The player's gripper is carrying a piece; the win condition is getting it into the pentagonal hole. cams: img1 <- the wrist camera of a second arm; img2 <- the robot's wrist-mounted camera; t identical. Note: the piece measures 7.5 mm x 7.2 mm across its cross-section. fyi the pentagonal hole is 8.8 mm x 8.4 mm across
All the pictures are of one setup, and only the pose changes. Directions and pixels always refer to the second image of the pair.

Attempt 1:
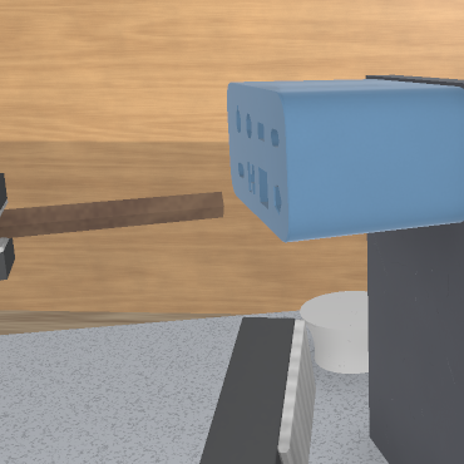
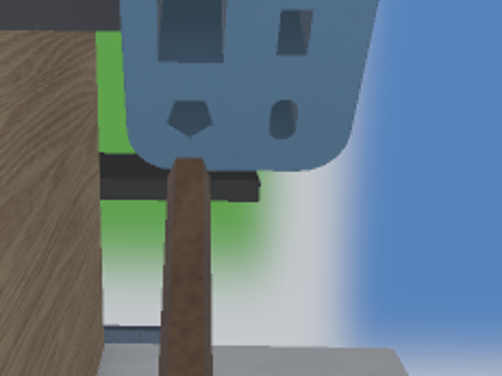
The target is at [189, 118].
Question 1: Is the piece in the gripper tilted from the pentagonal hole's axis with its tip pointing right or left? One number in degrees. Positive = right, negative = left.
0.0
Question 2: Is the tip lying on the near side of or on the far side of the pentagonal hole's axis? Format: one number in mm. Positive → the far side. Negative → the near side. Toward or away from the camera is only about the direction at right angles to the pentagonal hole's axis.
0
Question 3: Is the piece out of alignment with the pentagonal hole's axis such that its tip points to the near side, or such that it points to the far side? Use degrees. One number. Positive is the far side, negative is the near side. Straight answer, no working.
0.0
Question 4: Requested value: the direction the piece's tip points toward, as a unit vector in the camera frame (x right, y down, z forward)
[0.02, -0.73, 0.68]

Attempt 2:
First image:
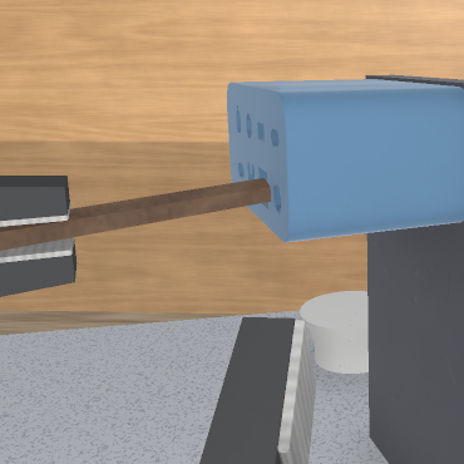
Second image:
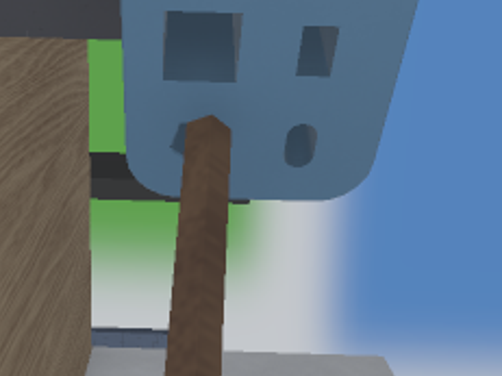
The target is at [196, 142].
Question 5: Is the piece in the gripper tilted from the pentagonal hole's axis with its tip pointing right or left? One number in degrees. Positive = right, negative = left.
3.1
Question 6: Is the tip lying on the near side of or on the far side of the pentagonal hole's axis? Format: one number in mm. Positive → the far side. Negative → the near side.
-4
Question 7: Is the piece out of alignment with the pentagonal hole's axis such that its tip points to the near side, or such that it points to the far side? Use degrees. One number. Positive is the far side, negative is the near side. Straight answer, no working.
-10.1
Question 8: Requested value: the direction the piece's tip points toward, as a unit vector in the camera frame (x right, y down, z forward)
[0.07, -0.84, 0.54]

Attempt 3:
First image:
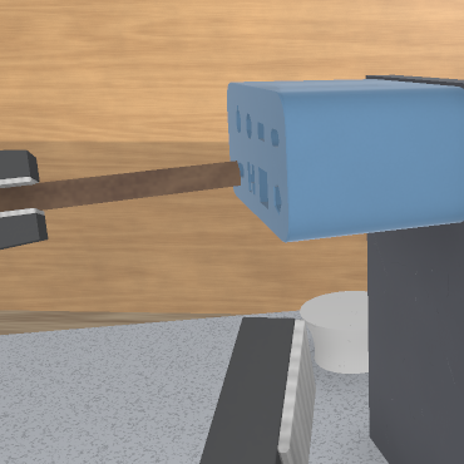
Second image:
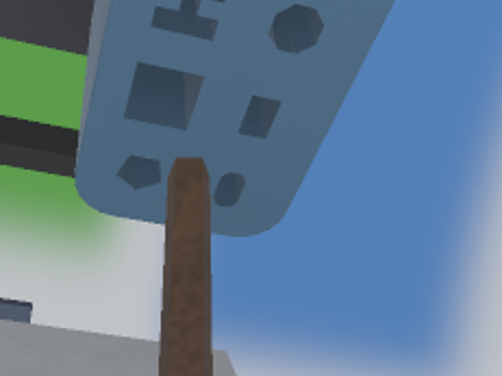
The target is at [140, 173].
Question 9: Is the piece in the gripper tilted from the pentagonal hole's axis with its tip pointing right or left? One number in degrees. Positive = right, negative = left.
2.5
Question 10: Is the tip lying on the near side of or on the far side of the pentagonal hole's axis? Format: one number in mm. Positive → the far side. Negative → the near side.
-8
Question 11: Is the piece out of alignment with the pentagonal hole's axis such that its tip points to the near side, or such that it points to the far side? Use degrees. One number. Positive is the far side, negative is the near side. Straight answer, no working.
1.7
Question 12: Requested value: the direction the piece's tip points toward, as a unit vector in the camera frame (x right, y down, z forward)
[0.02, -0.73, 0.68]

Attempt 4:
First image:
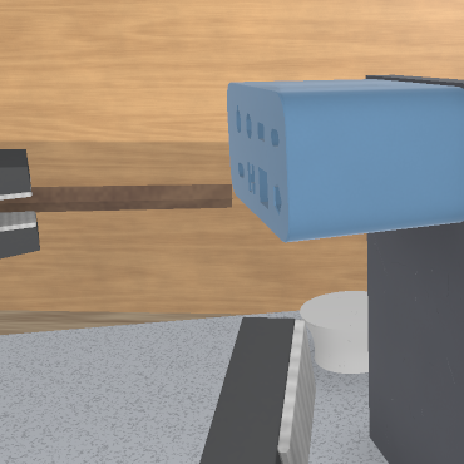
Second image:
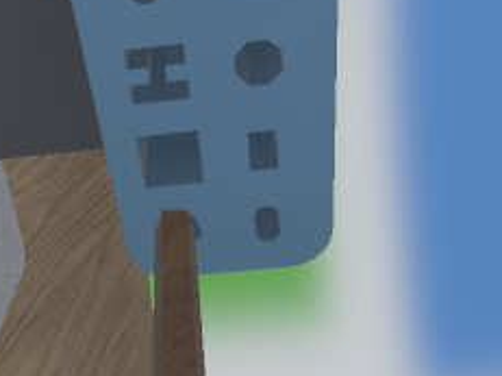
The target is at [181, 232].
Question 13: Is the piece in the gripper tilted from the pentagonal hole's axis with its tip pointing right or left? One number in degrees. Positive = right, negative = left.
-1.4
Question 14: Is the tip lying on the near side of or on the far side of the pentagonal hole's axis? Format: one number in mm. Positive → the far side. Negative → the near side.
-11
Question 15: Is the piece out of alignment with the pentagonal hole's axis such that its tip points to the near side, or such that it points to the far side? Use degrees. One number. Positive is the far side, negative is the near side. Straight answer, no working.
7.9
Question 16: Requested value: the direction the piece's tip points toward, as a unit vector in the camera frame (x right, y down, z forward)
[-0.02, -0.57, 0.82]

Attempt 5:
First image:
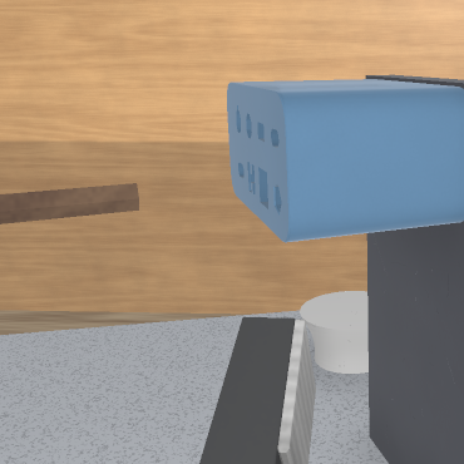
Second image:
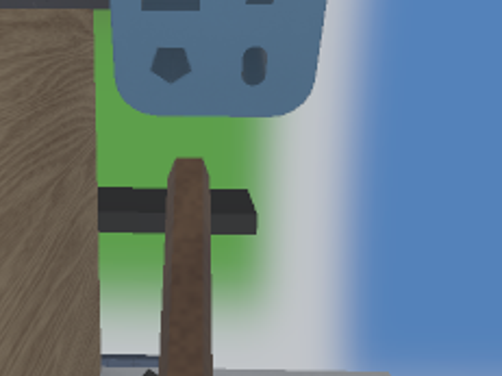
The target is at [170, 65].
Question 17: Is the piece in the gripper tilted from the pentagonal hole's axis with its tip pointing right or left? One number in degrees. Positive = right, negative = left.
0.0
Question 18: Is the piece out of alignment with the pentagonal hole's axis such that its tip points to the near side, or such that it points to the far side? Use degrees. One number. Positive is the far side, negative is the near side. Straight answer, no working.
-2.9
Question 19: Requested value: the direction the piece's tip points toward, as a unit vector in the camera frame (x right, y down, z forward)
[0.02, -0.73, 0.68]

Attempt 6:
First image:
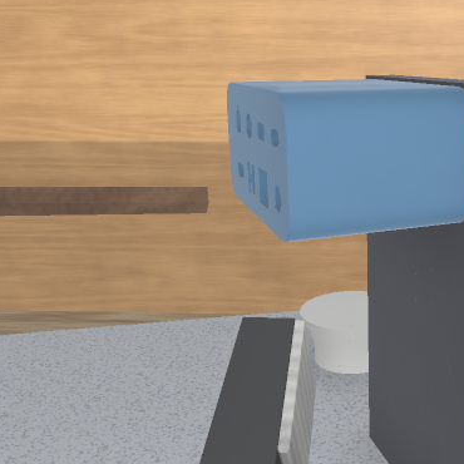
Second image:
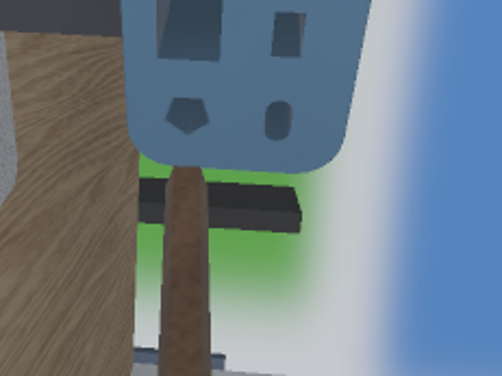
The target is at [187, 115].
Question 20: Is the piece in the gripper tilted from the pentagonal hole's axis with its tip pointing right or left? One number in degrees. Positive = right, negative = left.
-4.8
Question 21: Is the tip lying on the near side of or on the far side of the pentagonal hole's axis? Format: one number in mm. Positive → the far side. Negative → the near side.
0
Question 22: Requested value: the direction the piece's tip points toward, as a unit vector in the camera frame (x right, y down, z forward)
[0.02, -0.71, 0.71]
